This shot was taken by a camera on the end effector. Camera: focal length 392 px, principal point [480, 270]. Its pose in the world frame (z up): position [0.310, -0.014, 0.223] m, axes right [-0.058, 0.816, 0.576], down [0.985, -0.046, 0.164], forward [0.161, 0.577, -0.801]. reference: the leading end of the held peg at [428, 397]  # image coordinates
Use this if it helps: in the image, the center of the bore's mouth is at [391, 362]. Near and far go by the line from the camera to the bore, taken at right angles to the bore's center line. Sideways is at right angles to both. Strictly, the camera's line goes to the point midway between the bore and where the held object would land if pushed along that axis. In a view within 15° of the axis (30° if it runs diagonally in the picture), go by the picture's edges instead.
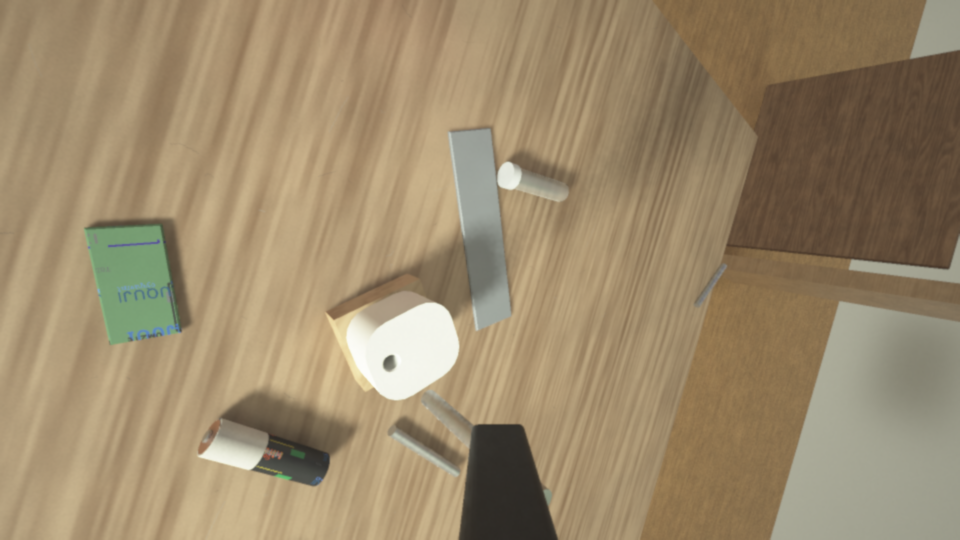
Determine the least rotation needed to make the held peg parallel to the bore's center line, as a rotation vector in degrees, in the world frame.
[0, 0, 0]
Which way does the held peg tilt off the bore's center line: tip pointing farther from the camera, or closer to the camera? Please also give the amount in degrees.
0 degrees
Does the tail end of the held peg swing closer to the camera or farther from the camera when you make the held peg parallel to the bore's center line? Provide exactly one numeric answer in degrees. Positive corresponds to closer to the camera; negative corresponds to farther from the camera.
0
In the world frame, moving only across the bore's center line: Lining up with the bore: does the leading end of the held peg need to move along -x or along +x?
-x
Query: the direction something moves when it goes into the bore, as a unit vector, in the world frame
[0.00, 0.00, -1.00]
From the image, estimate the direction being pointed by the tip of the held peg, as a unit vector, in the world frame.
[0.00, 0.00, -1.00]
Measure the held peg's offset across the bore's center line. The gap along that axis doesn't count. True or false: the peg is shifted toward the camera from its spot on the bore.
False
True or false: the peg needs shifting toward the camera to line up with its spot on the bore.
True
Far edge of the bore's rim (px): [396, 367]
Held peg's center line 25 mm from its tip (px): [467, 433]
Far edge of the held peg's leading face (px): [433, 402]
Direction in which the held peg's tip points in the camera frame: [-0.58, -0.16, 0.80]
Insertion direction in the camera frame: [-0.58, -0.16, 0.80]
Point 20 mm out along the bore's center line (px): [413, 382]
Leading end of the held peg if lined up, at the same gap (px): [421, 389]
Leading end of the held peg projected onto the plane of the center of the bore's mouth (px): [397, 370]
